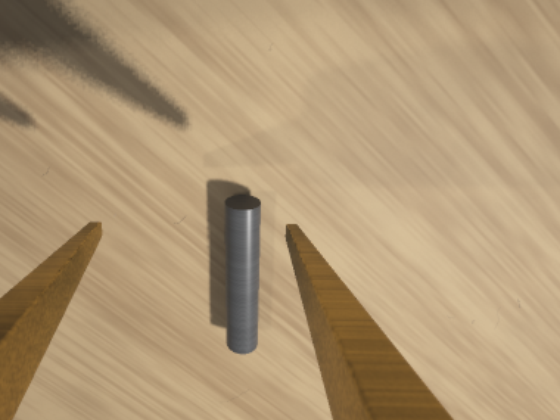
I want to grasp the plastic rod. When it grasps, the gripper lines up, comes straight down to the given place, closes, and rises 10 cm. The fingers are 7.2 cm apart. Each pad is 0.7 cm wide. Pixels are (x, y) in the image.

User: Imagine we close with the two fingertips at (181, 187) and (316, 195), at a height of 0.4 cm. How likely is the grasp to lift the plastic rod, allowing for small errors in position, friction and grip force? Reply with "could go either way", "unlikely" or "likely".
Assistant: could go either way
